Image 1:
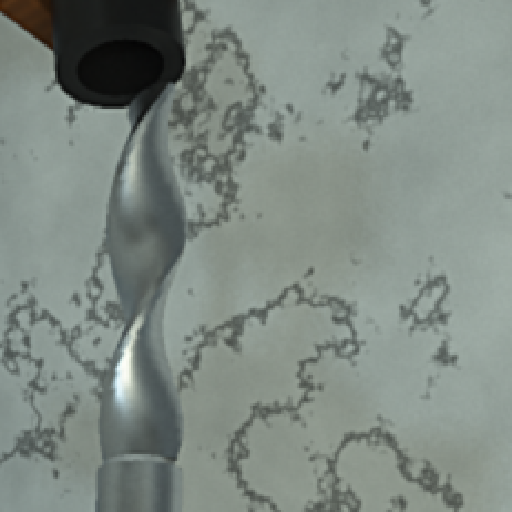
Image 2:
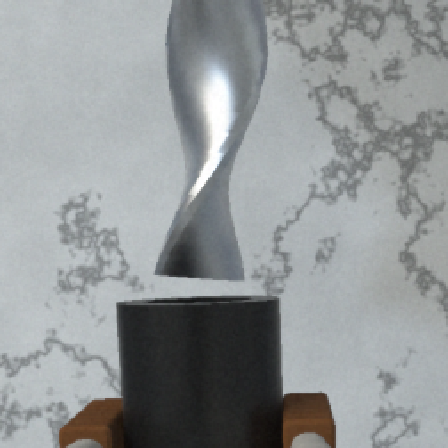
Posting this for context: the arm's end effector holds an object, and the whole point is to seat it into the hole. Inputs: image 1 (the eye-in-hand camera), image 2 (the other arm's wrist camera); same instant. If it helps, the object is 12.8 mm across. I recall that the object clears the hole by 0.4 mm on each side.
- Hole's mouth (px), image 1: (120, 68)
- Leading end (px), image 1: (151, 102)
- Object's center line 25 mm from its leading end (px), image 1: (146, 251)
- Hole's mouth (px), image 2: (198, 300)
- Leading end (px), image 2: (200, 277)
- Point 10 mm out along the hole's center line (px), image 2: (194, 216)
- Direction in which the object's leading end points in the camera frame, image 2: [-0.09, 0.97, 0.21]
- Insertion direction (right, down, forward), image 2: [0.03, 0.98, 0.18]
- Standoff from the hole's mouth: 3 mm
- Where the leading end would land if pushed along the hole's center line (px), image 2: (200, 297)
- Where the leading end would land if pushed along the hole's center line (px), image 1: (149, 88)
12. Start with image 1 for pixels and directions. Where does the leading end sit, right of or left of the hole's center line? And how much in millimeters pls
4 mm right
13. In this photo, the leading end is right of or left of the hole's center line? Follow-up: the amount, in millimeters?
4 mm right
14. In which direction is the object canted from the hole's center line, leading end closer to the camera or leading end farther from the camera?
Closer
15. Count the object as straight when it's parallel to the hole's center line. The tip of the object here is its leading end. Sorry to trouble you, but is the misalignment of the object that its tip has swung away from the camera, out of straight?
No
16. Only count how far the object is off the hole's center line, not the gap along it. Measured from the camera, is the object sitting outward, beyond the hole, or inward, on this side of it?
Outward
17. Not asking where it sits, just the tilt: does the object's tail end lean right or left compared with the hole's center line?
Left
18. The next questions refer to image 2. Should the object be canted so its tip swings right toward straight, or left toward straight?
Right
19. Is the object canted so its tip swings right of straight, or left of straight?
Left
